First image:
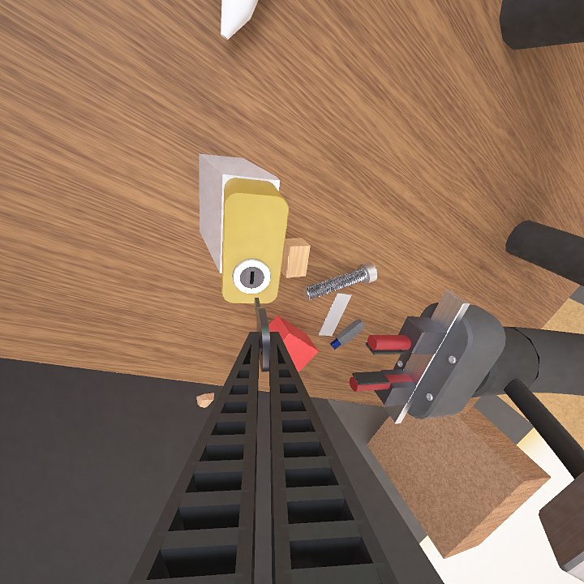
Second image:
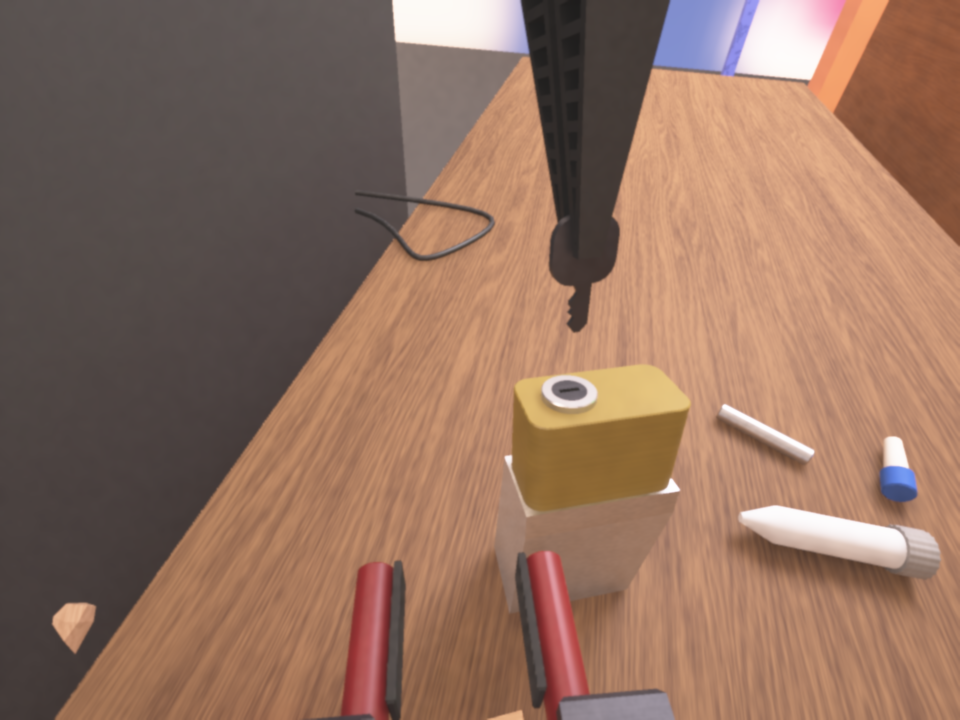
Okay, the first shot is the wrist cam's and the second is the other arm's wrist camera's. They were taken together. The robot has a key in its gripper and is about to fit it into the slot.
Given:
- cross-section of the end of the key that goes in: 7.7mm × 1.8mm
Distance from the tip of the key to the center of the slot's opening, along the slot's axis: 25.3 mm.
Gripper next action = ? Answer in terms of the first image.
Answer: Twist the key 5.0° clockwise, as seen from its tail end. Then guide it straight in.
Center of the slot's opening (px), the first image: x=252, y=277
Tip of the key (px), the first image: x=256, y=301
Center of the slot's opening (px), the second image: x=569, y=390
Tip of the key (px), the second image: x=575, y=331
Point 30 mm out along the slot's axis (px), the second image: x=576, y=319
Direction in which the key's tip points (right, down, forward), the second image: [0.01, 0.85, 0.52]
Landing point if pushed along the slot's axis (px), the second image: x=569, y=390
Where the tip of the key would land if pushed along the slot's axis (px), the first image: x=251, y=277
